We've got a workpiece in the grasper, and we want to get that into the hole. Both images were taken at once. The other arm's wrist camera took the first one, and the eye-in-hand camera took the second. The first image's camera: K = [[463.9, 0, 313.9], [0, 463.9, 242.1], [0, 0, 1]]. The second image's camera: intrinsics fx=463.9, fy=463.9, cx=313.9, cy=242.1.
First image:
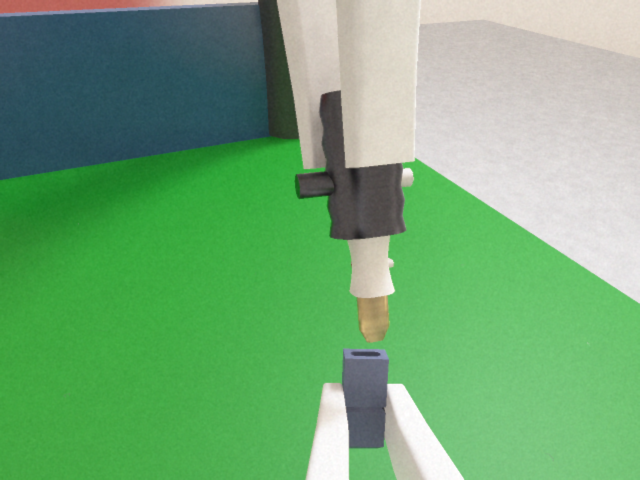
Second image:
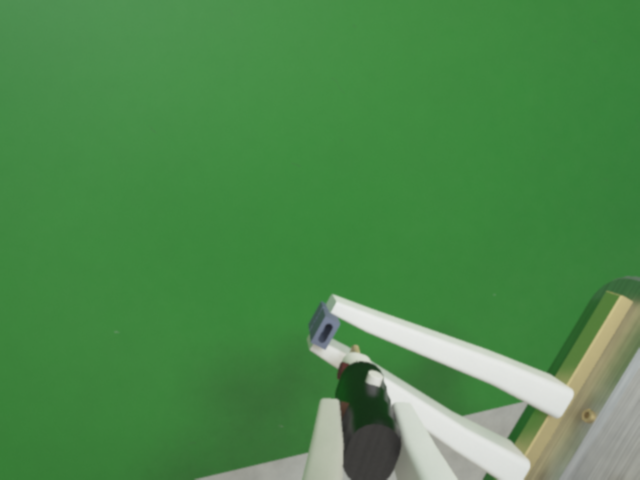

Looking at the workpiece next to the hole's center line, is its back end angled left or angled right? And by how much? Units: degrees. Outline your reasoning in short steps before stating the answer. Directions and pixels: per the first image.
Leading end at [375, 340]
30 mm back along its center line: [365, 203]
If it were straight, that would be at [382, 202]
The difference has a component of 16.7 px left
At about 4.91 px/mm, that's 16.7 / 4.91 = 3.4 mm
Its back end leans asin(3.4 / 30) = 7° that way, so its leading end points right
So: 7° left
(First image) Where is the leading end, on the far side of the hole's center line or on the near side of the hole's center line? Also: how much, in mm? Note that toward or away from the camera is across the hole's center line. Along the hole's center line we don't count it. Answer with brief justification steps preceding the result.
The first image: leading end at [375, 340], hole at [365, 353]
The second image: leading end at [352, 350], hole at [325, 333]
Let g be the gap along the axis, d the offset away from the first image's camera, and s the offset to the right in the first image
s ≈ 2.0 mm
In the first image it looks 3.0 mm out along the axis: 0.92 g + 0.4 d = 3.0
In the second image it looks 7.5 mm out along the axis: 0.29 g - 0.75 d - 0.59 s = 7.5
Solving: g = 7.1 mm, d = -8.8 mm
So: 8.8 mm to the near side
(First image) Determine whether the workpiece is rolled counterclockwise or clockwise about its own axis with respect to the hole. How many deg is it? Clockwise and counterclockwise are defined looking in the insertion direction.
12° counterclockwise
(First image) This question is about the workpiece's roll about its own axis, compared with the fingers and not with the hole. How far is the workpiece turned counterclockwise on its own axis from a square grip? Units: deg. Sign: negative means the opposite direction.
-14
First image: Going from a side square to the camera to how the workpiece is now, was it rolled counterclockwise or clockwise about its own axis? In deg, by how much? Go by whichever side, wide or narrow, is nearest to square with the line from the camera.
19° counterclockwise
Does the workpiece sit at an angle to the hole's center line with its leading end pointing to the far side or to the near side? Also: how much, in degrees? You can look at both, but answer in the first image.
1° to the far side
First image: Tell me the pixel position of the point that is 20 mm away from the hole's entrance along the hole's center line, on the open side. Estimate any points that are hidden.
[369, 272]
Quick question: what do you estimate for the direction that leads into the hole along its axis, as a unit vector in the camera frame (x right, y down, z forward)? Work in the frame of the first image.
[-0.03, 0.98, 0.18]
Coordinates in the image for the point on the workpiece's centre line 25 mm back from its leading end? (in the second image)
[359, 390]
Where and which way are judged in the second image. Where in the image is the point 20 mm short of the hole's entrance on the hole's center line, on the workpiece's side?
[330, 353]
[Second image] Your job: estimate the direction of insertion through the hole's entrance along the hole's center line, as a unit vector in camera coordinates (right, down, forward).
[-0.05, -0.10, 0.99]
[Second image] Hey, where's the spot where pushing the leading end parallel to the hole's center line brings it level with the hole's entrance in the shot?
[349, 343]
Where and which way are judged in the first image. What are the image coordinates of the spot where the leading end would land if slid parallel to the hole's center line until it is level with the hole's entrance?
[373, 370]
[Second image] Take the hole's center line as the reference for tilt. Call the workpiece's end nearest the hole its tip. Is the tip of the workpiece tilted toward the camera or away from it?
toward
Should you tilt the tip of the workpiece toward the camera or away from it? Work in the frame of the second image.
away
